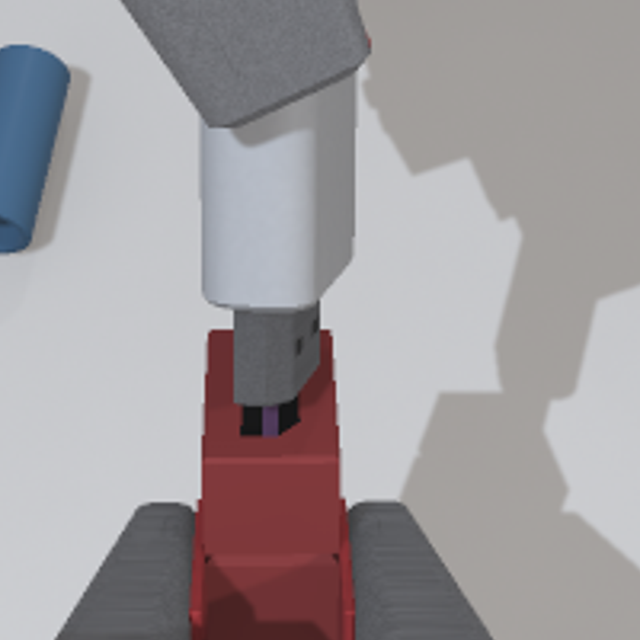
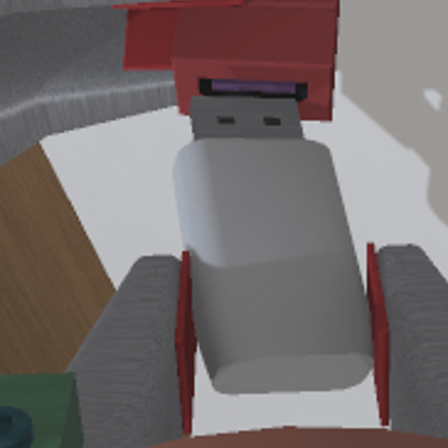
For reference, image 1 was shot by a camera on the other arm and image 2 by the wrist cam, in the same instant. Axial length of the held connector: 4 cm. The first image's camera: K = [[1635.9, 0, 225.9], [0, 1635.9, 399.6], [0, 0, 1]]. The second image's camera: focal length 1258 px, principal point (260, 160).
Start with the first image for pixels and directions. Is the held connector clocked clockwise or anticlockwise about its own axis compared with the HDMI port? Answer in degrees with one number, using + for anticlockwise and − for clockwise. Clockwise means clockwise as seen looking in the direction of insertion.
-15

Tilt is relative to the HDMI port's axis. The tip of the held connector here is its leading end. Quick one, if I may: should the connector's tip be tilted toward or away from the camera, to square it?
Away

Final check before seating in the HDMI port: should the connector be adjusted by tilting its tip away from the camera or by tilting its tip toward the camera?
It should be adjusted by tilting its tip 14° away from the camera.

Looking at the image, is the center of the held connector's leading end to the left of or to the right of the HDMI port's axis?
right

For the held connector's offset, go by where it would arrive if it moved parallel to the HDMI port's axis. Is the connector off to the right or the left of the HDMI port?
It's off to the right.

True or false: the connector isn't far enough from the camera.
True

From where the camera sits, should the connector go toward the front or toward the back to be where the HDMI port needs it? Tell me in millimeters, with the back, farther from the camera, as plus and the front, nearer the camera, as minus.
+1.5 mm
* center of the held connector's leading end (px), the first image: (281, 381)
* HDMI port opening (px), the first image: (270, 389)
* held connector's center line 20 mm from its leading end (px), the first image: (281, 151)
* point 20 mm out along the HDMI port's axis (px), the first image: (268, 182)
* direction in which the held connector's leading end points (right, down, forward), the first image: [0.01, 0.94, 0.33]
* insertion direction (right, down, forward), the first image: [0.02, 0.83, 0.55]
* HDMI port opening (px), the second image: (253, 92)
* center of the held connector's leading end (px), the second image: (240, 107)
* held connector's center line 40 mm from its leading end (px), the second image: (293, 374)
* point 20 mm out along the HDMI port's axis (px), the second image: (238, 215)
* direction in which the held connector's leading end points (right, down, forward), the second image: [-0.16, -0.78, 0.60]
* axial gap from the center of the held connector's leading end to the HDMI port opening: 1.8 mm
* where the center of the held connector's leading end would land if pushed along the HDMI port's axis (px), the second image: (242, 96)
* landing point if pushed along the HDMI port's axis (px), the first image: (281, 399)

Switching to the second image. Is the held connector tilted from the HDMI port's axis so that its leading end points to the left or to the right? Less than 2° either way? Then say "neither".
left

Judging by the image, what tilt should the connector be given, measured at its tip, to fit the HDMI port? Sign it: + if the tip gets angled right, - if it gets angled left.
14°
